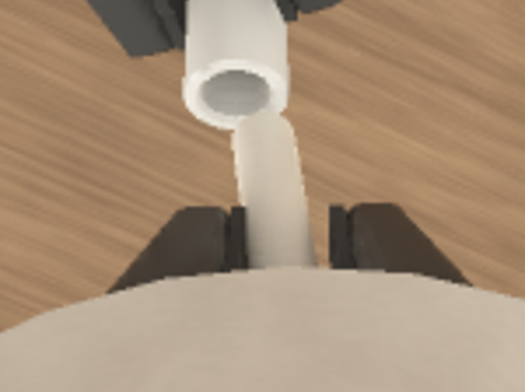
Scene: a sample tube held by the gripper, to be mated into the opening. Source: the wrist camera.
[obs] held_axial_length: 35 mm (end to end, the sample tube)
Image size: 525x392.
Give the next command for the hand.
Swing the sample tube's back end 6° left and 5° away from the camera, pivoting on its tip. Shift the sample tube 3.3 mm left and 5.9 mm towards the camera. Then guide it straight in.
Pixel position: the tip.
[262, 132]
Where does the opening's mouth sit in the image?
[236, 97]
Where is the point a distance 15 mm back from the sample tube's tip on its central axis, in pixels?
[275, 217]
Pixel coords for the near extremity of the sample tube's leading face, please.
[262, 111]
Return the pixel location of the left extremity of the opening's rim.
[201, 97]
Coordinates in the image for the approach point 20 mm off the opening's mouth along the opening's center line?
[235, 225]
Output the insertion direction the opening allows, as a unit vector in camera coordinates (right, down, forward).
[-0.01, -0.78, 0.63]
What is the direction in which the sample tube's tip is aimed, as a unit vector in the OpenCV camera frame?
[-0.11, -0.71, 0.70]
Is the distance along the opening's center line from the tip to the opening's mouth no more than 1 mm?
Yes
